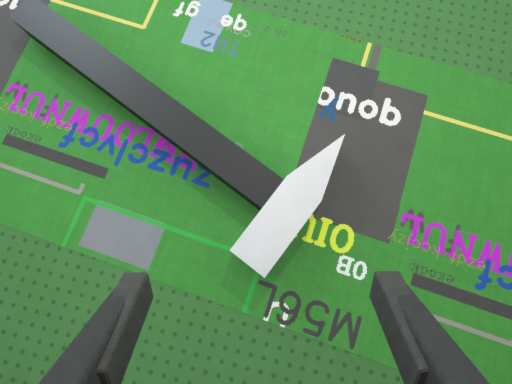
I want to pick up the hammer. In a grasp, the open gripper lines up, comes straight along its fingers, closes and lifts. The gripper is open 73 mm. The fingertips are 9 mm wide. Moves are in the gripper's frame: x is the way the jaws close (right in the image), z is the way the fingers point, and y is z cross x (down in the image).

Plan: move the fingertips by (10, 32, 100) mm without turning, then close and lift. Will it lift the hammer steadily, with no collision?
No.
